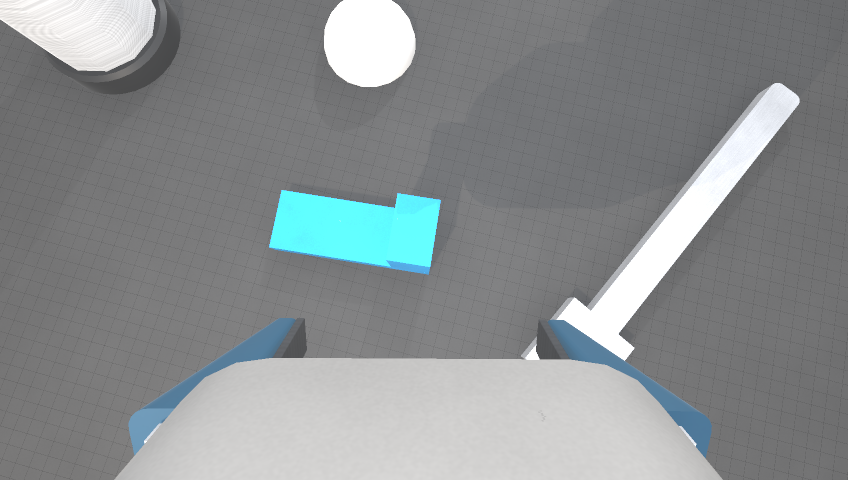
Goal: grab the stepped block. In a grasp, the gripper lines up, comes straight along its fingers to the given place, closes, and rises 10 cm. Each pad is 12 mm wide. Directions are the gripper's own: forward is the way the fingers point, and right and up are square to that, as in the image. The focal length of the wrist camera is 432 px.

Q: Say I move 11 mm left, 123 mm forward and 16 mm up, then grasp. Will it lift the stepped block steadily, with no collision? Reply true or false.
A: true

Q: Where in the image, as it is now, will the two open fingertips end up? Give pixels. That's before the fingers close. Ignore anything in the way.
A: (339, 208) and (467, 209)

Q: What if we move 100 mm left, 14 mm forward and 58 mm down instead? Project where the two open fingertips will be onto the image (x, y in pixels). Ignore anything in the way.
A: (71, 447) and (262, 448)

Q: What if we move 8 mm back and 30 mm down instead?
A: (306, 427) and (535, 428)
